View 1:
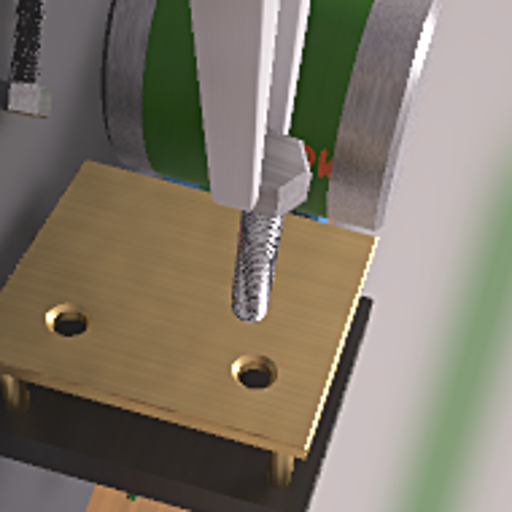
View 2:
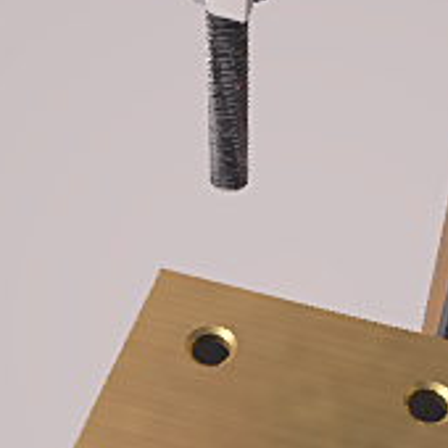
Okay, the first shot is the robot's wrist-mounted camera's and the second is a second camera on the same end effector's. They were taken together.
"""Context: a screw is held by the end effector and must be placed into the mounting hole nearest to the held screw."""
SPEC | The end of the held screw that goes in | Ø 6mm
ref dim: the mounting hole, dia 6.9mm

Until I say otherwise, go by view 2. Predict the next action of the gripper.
Swing the screw's back end 11.7° toward the viewer, pivoting on its tip. Shift the screw 2.6 mm to the left and 10.5 mm toward the viewer. Then guide it straight in.

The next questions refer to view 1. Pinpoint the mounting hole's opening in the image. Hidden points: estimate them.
(255, 371)

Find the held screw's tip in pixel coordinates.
(249, 307)

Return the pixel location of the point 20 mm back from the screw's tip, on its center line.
(260, 227)

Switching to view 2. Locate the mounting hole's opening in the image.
(210, 345)

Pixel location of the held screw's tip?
(229, 182)

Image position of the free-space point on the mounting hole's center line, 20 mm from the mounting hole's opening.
(211, 267)

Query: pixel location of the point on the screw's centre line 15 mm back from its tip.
(228, 90)

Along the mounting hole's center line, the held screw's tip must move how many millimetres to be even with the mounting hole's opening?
27.8 mm

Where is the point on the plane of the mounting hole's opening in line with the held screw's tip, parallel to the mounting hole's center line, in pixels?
(226, 299)

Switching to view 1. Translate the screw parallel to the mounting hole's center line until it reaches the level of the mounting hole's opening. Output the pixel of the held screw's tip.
(241, 414)

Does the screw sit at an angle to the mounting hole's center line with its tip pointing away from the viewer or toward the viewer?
Away

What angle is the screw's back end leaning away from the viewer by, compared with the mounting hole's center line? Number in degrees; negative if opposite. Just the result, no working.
-11.6

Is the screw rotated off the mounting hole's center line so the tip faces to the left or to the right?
Left
